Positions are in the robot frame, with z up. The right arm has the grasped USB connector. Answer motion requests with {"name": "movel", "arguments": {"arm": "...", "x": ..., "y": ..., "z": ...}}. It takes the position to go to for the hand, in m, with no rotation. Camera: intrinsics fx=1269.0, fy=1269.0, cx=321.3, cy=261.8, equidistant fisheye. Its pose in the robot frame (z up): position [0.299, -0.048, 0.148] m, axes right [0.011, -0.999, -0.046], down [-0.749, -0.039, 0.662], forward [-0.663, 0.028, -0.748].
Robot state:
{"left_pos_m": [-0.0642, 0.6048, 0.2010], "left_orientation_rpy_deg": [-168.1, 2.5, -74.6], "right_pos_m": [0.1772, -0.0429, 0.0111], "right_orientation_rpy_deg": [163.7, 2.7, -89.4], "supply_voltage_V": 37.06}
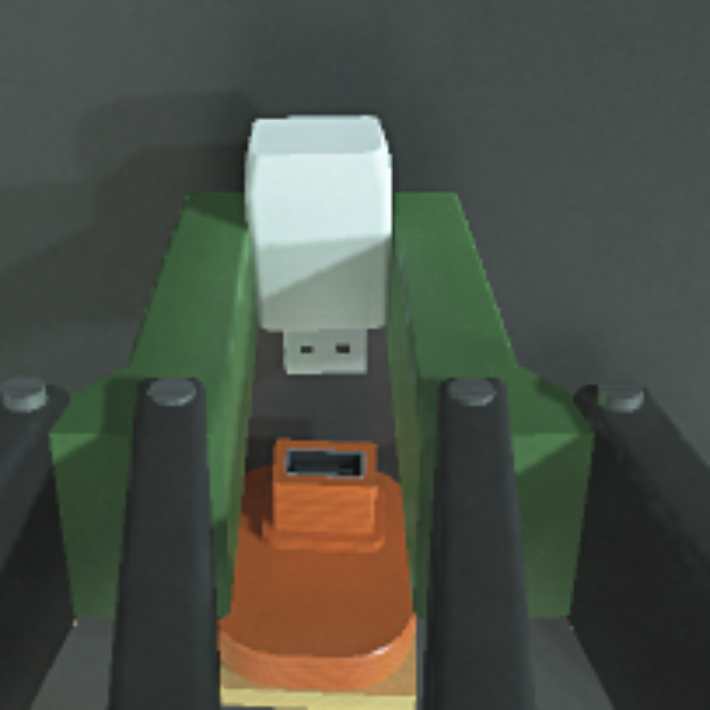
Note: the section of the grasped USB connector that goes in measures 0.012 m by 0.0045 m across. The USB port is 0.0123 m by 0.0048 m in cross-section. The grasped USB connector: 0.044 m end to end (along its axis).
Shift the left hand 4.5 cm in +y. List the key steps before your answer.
Now at [-0.0642, 0.6048, 0.2010]
Move by [0.0000, 0.0450, 0.0000]
x: -0.0642 + 0.0000 = -0.0642
y: 0.6048 + 0.0450 = 0.6498
z: 0.2010 + 0.0000 = 0.2010
Final answer: {"name": "movel", "arguments": {"arm": "left", "x": -0.0642, "y": 0.6498, "z": 0.2010}}
